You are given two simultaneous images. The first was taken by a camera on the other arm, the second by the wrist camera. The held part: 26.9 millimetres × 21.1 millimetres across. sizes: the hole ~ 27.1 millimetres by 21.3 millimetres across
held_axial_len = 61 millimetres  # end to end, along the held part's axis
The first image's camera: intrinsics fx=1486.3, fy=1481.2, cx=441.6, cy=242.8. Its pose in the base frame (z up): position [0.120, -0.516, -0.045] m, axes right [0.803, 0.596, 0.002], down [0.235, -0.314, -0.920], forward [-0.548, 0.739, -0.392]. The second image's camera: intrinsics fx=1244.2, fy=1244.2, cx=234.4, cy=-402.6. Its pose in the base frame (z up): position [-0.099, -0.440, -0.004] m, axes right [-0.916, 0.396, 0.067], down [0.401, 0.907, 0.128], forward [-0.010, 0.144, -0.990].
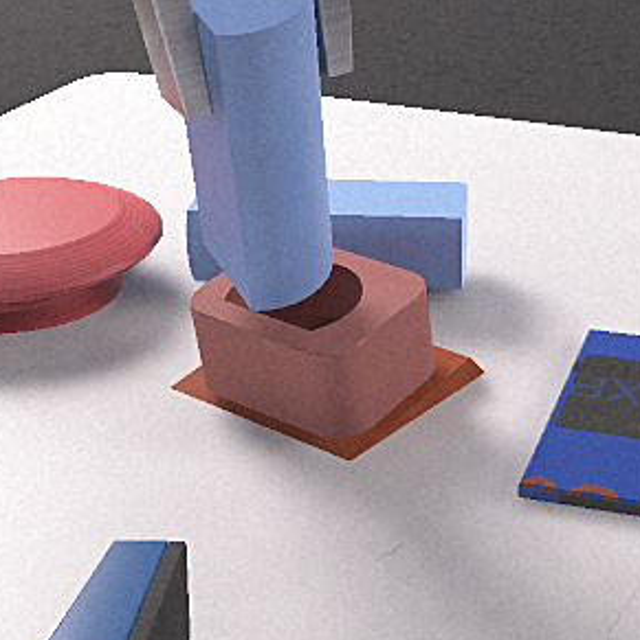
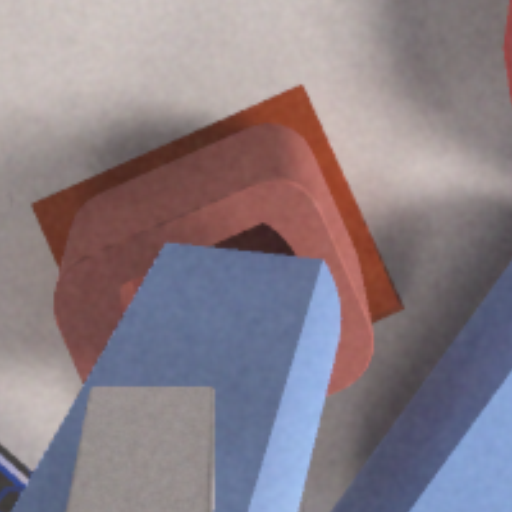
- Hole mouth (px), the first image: (293, 296)
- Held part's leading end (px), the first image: (263, 261)
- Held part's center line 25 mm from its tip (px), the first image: (251, 160)
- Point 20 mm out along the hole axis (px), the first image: (278, 205)
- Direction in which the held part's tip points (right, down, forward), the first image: [0.01, 0.74, 0.67]
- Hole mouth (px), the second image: (214, 303)
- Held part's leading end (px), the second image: (243, 308)
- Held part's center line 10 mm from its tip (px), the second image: (227, 347)
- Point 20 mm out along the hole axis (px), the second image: (212, 391)
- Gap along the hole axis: 7 mm
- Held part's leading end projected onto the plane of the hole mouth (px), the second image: (242, 279)
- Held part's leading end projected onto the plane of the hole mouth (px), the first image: (268, 293)

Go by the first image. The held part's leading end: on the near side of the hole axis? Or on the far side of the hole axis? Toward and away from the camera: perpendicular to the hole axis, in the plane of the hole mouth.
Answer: Far side

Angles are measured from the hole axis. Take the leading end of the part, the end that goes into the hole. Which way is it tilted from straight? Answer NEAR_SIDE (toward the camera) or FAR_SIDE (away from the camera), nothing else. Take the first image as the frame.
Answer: FAR_SIDE

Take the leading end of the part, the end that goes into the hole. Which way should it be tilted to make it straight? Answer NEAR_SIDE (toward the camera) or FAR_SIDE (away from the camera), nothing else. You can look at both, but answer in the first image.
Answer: NEAR_SIDE

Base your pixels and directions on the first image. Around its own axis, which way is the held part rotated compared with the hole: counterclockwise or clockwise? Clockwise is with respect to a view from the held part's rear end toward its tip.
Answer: Clockwise

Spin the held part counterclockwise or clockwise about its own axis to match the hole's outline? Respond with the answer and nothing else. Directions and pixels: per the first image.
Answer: Counterclockwise

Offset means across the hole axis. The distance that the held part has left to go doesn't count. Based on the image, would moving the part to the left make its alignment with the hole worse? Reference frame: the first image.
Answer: Yes

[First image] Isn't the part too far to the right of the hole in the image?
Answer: No

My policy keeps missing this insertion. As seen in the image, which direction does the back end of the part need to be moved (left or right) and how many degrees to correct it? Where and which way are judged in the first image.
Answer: Left, 2 degrees
